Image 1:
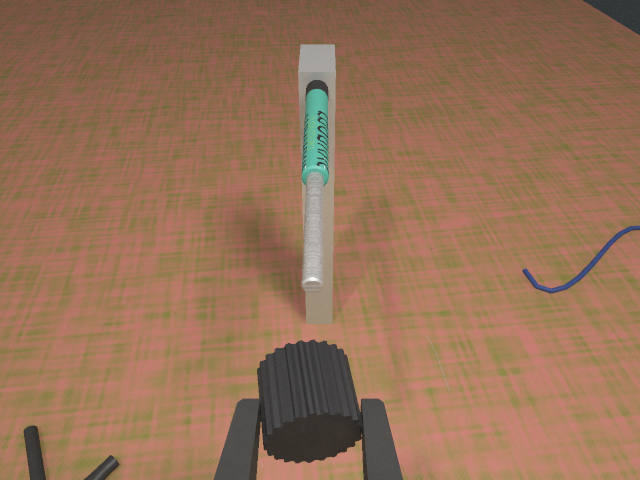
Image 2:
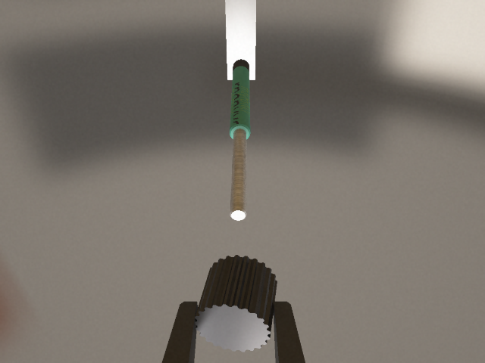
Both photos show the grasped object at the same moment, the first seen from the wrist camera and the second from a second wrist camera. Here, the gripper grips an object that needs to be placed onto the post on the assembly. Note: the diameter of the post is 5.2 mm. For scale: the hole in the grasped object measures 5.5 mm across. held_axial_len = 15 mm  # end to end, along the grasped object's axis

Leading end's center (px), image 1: (302, 367)
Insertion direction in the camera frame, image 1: [0.00, -0.65, 0.76]
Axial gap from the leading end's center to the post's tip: 23.7 mm
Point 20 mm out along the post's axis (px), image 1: (310, 354)
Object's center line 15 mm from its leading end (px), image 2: (232, 328)
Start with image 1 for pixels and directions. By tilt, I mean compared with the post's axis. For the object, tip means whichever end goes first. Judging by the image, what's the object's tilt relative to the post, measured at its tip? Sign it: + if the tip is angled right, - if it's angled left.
-9°
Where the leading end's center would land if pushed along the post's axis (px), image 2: (243, 216)
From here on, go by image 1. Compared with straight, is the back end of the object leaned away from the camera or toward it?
Away from the camera
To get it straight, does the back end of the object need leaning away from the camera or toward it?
Toward the camera
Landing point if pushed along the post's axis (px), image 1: (305, 285)
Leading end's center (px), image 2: (242, 279)
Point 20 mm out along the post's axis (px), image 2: (237, 266)
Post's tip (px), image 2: (238, 215)
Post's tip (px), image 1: (312, 286)
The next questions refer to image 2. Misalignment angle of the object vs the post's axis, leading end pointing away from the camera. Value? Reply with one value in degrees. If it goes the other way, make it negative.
3
